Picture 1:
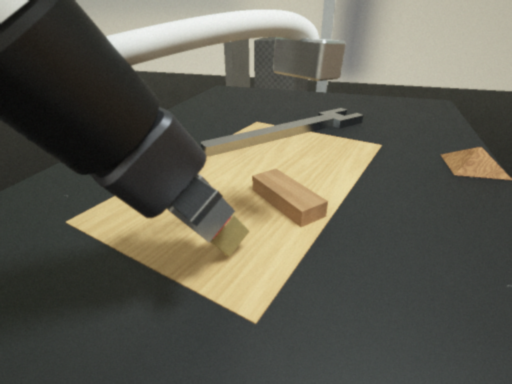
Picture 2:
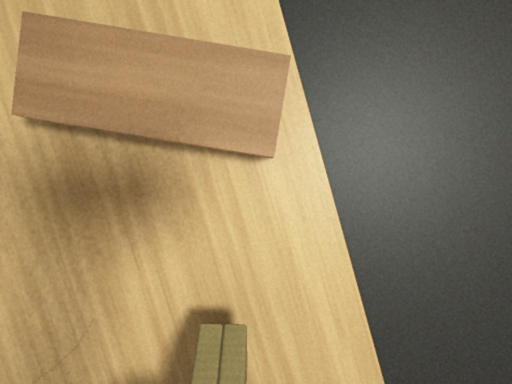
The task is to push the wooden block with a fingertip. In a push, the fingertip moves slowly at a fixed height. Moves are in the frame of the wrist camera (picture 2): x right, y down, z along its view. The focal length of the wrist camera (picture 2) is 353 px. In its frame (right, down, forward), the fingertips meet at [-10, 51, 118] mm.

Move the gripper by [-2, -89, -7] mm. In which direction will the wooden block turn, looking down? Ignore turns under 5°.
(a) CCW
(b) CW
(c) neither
a

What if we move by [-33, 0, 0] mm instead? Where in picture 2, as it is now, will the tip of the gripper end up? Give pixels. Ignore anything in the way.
[125, 345]
